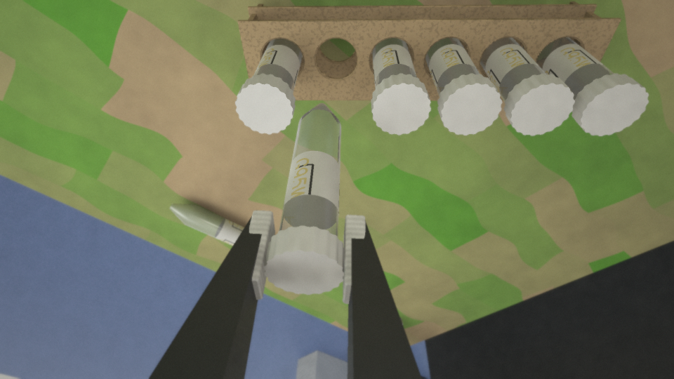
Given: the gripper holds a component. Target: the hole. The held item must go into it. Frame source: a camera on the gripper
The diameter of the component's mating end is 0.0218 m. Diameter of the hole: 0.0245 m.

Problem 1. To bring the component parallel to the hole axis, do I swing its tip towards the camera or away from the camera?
away
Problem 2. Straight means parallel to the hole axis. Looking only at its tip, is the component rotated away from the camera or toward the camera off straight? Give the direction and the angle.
Toward the camera, 2°
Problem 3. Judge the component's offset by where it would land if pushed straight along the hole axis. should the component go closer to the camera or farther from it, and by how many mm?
closer to the camera, 13.5 mm
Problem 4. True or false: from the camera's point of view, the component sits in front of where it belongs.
False
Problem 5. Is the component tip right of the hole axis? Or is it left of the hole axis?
left
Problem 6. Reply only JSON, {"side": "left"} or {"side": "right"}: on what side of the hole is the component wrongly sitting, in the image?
{"side": "left"}
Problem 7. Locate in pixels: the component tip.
(321, 107)
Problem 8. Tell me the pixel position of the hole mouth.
(336, 60)
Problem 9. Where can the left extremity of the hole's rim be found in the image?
(315, 57)
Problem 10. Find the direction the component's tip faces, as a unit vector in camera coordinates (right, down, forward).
[0.03, -0.70, 0.71]
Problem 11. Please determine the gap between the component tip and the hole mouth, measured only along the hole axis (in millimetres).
33.0
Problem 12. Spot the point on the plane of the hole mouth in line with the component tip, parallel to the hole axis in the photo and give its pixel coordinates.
(325, 80)
